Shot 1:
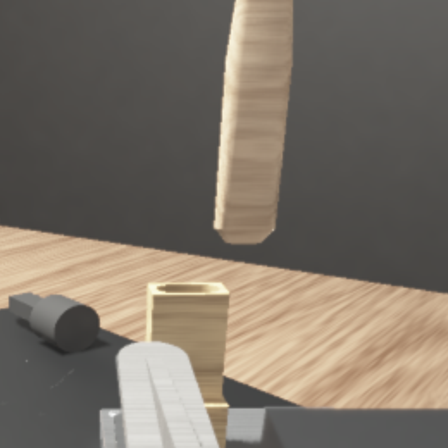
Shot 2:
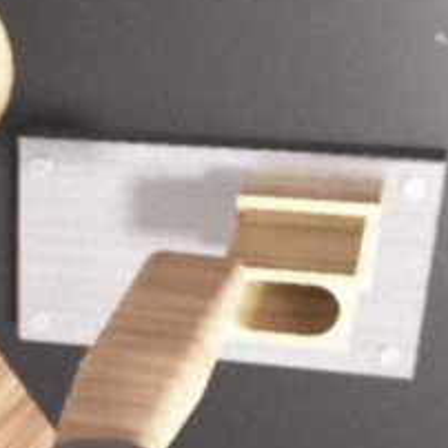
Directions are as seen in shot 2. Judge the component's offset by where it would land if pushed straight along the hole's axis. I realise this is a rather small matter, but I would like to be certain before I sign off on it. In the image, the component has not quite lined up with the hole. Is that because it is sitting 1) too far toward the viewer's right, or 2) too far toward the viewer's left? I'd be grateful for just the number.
2

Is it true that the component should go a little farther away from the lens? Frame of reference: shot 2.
Yes

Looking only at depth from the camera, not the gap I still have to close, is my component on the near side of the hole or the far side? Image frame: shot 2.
It's on the near side.
